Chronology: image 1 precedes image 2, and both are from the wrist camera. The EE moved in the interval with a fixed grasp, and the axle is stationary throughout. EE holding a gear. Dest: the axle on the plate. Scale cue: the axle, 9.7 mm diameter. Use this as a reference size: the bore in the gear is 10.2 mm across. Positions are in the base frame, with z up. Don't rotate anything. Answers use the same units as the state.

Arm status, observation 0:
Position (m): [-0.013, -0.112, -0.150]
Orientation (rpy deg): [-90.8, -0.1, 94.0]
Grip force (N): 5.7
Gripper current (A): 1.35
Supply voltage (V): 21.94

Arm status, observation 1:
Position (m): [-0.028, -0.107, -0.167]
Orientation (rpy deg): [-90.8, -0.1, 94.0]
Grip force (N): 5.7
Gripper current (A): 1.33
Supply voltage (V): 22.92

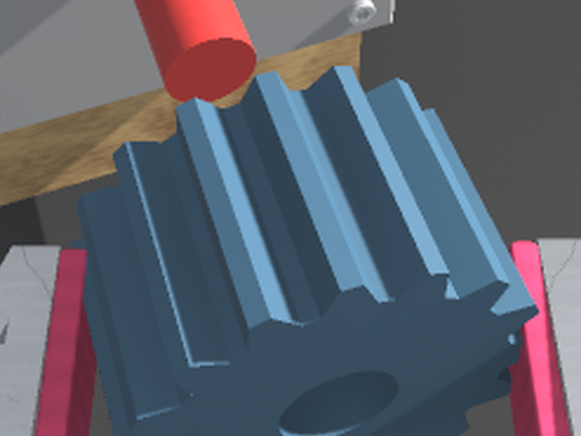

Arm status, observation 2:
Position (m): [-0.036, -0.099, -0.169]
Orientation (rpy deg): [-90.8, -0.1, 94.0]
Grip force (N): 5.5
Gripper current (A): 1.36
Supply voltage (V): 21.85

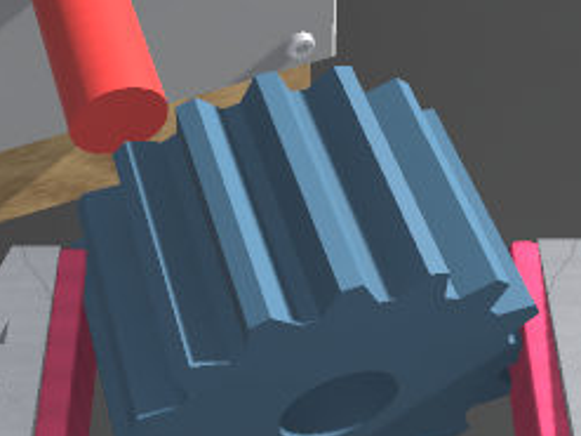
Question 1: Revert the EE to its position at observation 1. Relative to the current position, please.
[0.008, -0.008, 0.002]
